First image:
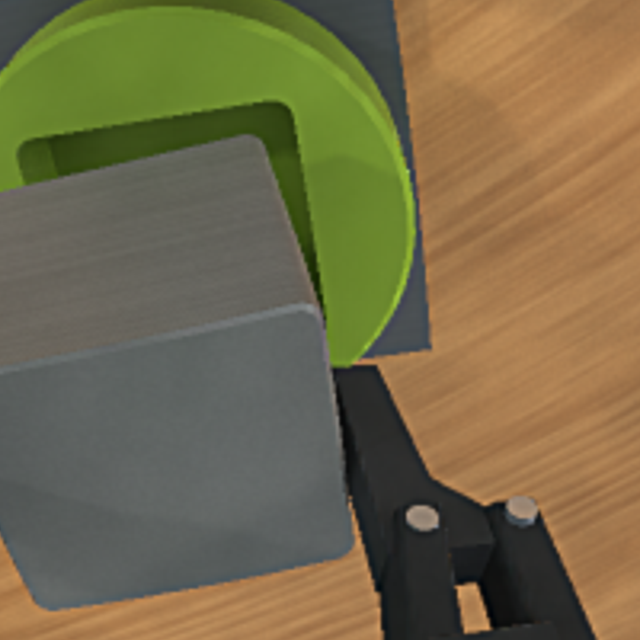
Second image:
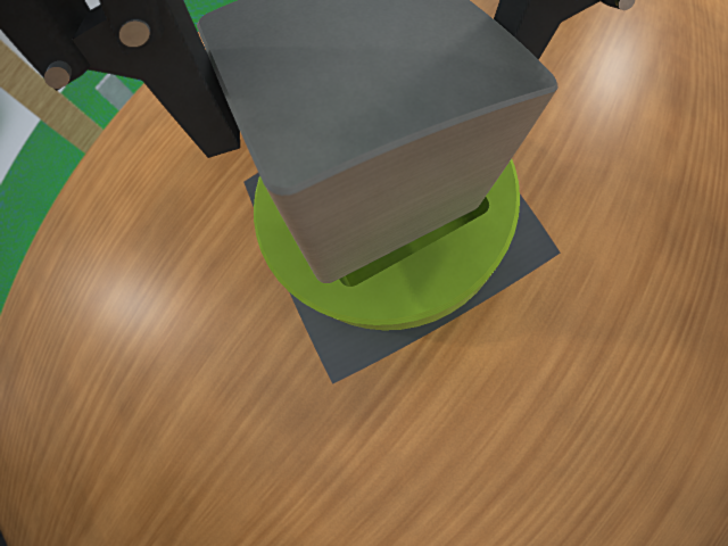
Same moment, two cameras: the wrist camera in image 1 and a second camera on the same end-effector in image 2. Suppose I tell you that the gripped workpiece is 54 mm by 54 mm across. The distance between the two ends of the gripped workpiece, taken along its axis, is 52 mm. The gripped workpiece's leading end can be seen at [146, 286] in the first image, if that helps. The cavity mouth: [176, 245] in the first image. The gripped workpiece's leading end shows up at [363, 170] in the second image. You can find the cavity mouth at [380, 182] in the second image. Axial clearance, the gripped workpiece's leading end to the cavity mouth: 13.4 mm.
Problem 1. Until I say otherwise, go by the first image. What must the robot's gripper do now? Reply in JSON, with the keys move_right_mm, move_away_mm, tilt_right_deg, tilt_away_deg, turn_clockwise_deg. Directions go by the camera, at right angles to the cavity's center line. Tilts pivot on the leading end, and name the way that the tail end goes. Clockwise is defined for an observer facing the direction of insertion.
{"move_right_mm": 3.8, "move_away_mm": -2.5, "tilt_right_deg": -10, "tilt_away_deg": 0, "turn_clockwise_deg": 1}
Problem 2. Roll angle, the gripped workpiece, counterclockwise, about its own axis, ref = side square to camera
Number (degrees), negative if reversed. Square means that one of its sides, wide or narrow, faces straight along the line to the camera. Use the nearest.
9
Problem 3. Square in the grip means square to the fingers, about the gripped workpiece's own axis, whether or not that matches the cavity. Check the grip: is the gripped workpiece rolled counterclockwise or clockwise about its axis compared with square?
Counterclockwise
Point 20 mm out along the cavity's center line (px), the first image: [164, 298]
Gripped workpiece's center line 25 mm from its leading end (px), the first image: [153, 369]
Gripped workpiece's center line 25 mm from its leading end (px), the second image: [362, 117]
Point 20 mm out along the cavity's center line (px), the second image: [371, 149]
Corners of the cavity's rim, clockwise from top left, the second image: [283, 166], [408, 99], [494, 208], [345, 291]
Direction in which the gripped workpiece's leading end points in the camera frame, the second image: [0.00, 0.25, 0.97]
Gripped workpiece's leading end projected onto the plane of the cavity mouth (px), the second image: [370, 190]
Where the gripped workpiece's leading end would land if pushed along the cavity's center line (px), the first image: [155, 251]
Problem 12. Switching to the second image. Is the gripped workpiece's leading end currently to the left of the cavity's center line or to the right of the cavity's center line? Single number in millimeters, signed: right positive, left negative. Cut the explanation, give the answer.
-4
